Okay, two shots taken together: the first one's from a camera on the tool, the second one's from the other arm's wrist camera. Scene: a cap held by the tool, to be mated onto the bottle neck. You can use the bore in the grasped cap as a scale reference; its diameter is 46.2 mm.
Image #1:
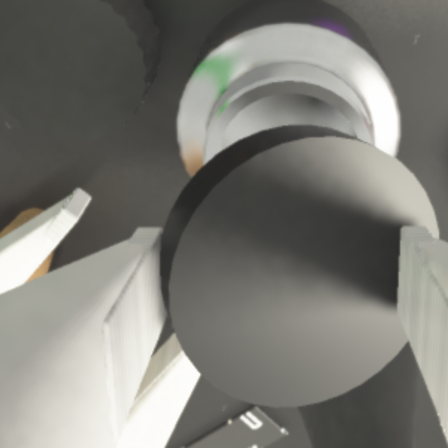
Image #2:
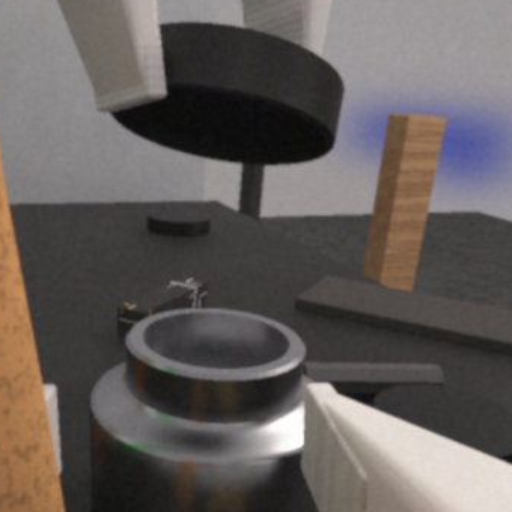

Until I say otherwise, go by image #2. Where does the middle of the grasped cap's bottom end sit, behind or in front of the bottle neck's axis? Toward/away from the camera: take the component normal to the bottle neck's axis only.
behind

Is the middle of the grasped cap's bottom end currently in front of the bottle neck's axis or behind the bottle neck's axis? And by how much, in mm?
behind, 1.9 mm

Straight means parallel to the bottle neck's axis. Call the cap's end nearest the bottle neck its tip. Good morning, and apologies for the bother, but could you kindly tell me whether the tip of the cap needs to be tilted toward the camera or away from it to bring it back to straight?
Away

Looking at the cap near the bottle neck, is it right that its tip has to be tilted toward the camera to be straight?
No

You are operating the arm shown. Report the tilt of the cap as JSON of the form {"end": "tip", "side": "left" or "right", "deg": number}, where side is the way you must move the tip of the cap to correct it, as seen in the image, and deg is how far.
{"end": "tip", "side": "right", "deg": 5.9}

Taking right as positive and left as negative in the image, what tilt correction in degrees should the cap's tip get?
5.9°
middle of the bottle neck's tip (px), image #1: (289, 161)
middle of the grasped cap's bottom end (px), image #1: (291, 255)
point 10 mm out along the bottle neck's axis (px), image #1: (290, 179)
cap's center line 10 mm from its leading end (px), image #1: (311, 276)
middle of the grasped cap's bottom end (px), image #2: (220, 131)
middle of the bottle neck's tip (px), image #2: (216, 337)
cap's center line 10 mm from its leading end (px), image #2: (228, 85)
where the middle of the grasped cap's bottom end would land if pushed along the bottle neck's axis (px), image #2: (207, 334)
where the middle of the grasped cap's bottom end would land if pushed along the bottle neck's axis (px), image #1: (289, 151)

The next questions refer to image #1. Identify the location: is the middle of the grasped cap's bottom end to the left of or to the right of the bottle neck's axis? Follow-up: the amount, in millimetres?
left, 0.1 mm

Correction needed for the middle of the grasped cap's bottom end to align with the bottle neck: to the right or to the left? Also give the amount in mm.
right, 0.1 mm

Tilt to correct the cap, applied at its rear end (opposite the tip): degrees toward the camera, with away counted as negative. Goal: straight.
-10.3°

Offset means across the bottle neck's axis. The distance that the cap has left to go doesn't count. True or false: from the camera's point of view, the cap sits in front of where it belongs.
True

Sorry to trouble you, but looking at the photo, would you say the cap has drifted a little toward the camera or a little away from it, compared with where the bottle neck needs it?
toward
